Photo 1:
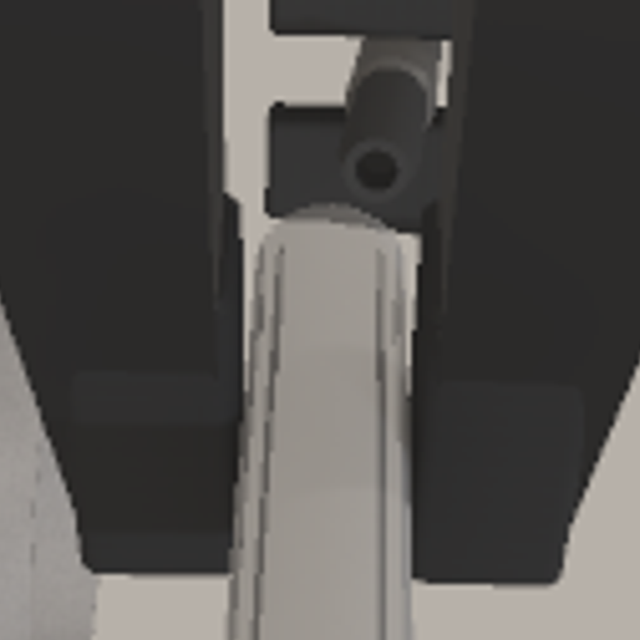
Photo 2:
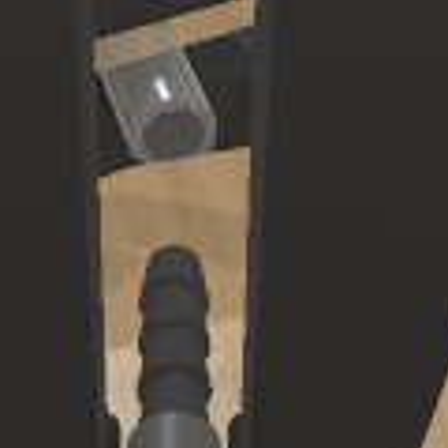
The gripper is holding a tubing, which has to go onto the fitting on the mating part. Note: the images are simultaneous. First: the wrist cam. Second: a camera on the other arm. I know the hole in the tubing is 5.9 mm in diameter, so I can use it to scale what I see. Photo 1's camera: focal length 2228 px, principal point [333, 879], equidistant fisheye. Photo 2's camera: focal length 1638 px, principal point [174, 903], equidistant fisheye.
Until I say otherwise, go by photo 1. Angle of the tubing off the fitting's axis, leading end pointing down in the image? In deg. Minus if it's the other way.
-14
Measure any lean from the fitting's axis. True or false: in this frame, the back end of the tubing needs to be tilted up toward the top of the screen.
True
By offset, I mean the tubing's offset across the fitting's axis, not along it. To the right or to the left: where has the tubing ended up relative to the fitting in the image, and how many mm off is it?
To the left, 1 mm
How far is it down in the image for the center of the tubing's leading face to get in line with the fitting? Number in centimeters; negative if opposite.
0.0
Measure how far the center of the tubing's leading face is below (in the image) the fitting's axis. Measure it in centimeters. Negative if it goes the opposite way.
0.0
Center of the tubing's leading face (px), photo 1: [330, 266]
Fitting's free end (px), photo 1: [376, 171]
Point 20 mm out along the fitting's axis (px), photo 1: [359, 254]
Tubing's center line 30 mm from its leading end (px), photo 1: [320, 605]
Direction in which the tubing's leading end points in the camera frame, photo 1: [0.01, -0.72, 0.70]
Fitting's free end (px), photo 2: [174, 266]
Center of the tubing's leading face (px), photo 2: [173, 136]
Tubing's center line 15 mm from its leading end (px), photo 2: [137, 53]
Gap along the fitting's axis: 2.3 cm
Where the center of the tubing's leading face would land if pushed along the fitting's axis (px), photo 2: [173, 281]
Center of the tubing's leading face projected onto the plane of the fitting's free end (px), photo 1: [353, 170]
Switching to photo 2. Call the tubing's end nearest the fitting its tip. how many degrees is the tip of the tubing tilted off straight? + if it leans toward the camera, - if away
-3°
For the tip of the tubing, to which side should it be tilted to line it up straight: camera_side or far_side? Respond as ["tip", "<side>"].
["tip", "camera_side"]
